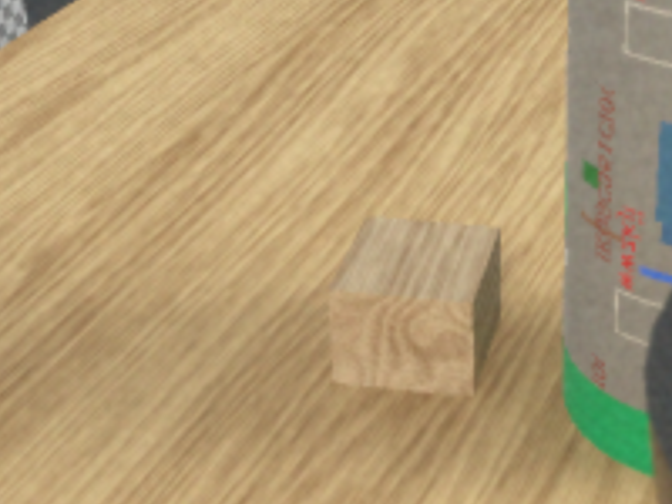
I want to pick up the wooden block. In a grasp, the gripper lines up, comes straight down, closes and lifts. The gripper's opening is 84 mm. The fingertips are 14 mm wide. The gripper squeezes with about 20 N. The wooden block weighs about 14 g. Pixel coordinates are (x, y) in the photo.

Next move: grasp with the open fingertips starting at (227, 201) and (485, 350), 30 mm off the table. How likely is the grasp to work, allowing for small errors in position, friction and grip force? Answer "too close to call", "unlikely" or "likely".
unlikely
